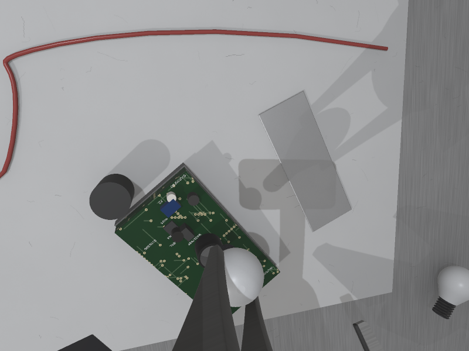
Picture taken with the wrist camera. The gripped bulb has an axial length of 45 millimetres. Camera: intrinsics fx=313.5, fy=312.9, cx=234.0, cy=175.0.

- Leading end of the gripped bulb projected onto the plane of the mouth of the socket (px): (224,248)
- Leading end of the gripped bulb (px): (226,254)

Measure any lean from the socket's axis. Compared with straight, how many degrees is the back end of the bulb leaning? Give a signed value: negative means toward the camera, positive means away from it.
-10.3°

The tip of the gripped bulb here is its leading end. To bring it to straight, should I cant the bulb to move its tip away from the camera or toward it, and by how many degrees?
Tip toward the camera, 10.3°
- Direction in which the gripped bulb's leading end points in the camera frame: [-0.17, -0.12, 0.98]
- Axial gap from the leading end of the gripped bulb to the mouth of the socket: 0.73 cm

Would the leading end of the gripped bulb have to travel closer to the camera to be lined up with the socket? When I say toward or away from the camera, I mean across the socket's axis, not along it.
No
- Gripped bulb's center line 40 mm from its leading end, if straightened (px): (245,295)
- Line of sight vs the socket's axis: 32.2 degrees
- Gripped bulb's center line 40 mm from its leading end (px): (238,284)
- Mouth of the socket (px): (212,257)
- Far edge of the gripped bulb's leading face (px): (230,264)
